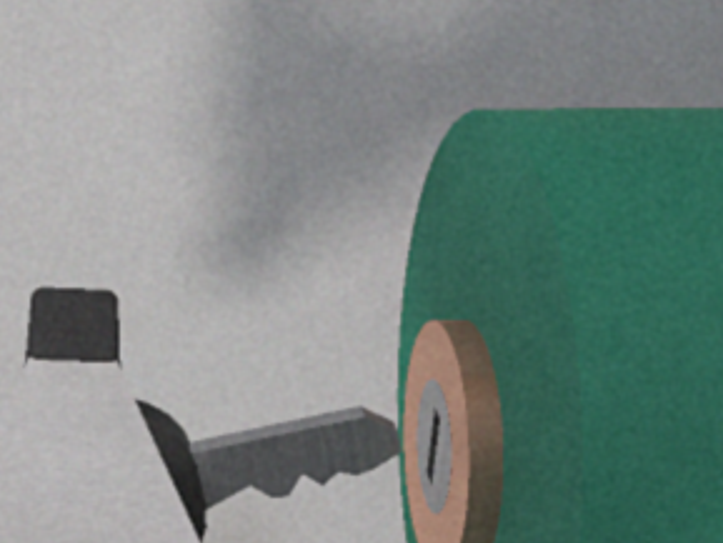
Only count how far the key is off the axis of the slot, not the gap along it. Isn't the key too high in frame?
Yes

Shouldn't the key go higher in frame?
No

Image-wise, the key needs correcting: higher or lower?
Lower

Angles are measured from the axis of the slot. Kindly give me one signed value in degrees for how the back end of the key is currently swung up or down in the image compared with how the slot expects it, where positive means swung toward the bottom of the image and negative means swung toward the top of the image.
+11.0°

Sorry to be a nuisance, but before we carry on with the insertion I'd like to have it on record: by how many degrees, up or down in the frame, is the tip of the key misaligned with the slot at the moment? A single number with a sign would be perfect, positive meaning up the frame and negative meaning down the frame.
+11.0°

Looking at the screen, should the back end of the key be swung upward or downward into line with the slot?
upward

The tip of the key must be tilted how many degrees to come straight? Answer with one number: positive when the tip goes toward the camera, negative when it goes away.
-7.2°

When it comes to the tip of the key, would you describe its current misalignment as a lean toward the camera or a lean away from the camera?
Toward

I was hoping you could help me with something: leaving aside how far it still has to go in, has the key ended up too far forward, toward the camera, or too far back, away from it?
forward

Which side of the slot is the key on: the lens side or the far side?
the lens side
